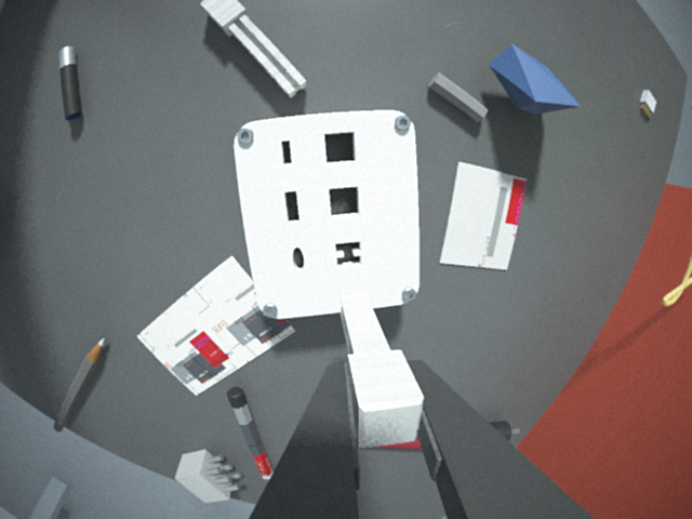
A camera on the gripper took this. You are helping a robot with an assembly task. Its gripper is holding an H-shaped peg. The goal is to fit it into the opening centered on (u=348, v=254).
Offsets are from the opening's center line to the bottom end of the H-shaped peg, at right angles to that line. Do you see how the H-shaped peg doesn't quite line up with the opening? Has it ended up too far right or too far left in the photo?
It's ended up too far left.

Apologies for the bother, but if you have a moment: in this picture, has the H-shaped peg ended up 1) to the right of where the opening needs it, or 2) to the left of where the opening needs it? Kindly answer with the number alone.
2

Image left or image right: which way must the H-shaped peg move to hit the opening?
Image right

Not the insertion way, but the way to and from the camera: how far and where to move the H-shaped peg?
13.3 mm closer to the camera

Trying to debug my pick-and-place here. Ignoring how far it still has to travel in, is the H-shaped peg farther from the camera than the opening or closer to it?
Farther

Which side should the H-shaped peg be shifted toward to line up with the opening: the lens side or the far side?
the lens side

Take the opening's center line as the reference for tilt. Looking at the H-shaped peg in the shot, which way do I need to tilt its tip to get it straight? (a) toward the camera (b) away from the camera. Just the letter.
a

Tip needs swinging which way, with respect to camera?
Toward the camera.

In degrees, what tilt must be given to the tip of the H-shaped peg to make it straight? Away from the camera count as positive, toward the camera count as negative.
-2°
